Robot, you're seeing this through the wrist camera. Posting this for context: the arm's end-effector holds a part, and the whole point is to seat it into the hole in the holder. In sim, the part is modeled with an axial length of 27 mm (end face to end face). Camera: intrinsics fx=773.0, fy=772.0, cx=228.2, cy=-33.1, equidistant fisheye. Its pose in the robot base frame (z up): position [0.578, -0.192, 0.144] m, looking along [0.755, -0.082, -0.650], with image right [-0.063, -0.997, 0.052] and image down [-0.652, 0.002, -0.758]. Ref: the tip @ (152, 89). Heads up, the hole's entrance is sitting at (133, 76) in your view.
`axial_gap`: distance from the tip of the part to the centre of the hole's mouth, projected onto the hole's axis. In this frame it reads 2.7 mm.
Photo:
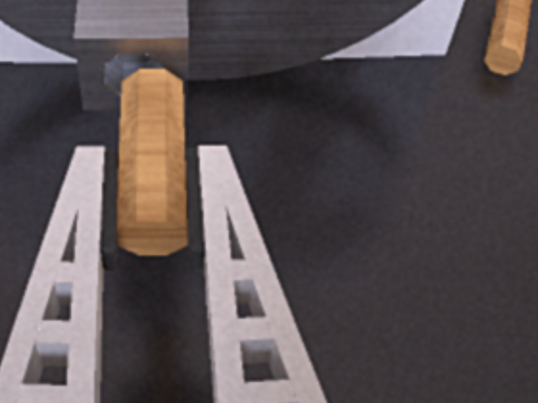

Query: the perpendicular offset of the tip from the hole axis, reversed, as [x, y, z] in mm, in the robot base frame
[0.0, 3.1, 0.1]

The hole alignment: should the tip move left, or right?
Left

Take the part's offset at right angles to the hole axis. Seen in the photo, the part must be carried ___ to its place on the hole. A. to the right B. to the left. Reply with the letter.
B

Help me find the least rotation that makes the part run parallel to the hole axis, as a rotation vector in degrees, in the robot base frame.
[0, 0, 1]

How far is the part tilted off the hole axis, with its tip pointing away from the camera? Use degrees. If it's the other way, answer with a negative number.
0

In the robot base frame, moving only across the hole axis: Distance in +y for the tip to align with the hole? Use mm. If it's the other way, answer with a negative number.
+3

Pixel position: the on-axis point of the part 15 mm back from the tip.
(152, 167)

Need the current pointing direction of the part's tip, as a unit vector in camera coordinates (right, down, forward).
[-0.06, -0.65, 0.76]

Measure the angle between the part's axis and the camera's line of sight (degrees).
50°

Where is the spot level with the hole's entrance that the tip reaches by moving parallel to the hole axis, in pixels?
(152, 76)

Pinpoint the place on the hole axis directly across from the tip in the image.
(132, 89)
